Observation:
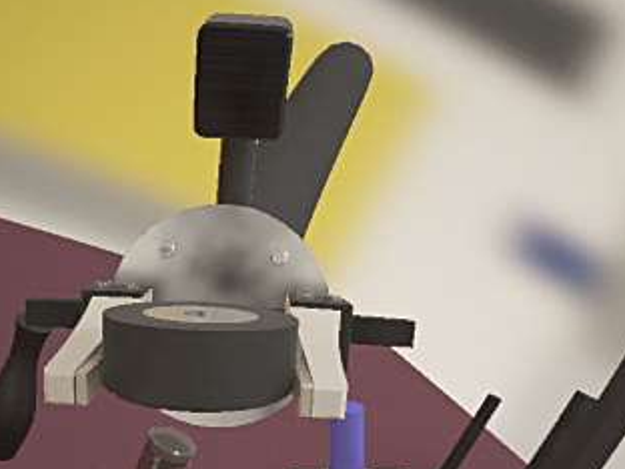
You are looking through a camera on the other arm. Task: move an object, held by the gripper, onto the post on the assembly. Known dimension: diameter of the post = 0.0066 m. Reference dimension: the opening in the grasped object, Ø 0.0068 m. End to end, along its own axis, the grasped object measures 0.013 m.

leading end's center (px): [197, 384]
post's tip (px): [346, 407]
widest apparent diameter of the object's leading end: 192 px
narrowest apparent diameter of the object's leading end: 51 px
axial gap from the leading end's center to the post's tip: 5.9 mm
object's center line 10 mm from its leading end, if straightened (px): [193, 331]
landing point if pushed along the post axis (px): [200, 414]

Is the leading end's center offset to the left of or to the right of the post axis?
left

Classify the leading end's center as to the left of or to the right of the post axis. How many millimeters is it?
27.5 mm left

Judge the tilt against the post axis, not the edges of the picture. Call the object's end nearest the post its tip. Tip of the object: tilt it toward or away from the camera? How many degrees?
Away, 4°

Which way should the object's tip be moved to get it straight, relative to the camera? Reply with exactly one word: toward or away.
away

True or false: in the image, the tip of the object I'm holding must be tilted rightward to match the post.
True

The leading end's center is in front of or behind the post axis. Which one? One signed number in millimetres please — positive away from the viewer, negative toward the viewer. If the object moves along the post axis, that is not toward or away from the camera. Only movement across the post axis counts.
-0.1

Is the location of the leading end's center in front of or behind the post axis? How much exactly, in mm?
0.1 mm in front
